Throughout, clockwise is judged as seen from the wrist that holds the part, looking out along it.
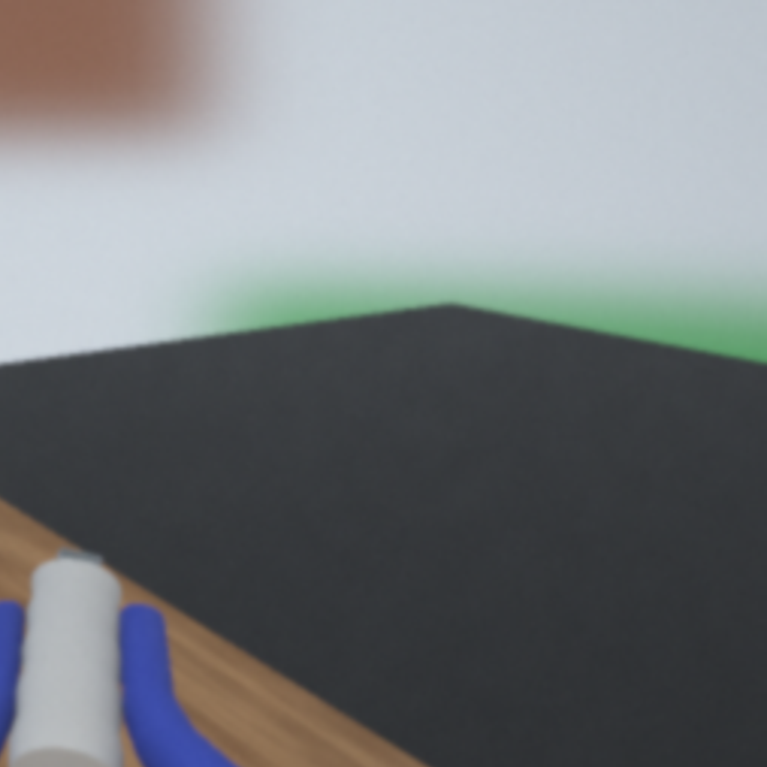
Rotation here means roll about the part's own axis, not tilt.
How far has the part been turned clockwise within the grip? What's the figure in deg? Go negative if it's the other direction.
11.7
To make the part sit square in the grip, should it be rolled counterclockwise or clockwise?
counterclockwise
